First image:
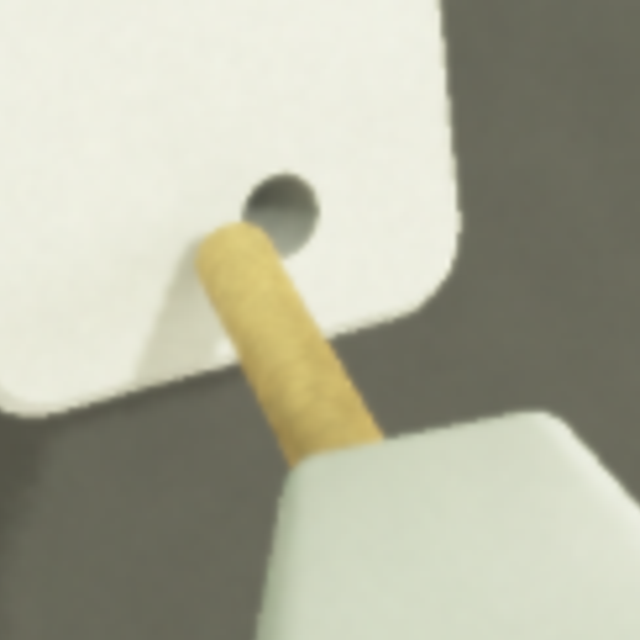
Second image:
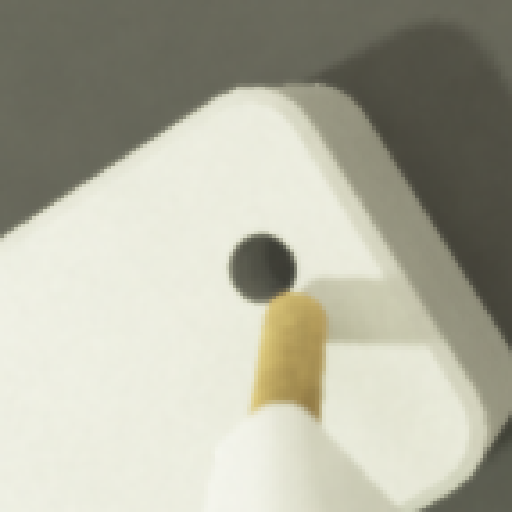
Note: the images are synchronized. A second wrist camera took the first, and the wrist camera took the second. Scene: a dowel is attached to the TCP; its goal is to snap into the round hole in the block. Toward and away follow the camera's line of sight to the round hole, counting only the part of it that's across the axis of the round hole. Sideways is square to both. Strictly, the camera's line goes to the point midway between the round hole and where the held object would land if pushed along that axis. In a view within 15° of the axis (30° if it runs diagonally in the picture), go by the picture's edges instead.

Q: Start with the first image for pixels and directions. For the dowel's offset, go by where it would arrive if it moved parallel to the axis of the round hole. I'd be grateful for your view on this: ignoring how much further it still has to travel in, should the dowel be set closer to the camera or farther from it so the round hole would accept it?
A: farther
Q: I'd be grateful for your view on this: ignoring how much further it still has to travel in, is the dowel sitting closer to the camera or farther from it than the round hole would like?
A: closer
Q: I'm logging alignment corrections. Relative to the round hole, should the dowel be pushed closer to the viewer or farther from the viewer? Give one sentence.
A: It should be pushed farther from the viewer.
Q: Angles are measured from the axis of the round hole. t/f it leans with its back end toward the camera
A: true
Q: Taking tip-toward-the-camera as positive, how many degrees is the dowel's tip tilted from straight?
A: -11 degrees
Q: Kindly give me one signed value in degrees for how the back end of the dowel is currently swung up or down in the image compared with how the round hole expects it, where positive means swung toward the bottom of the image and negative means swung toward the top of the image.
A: +12°
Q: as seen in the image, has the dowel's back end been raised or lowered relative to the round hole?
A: it's been lowered.
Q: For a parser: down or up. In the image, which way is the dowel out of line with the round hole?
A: down
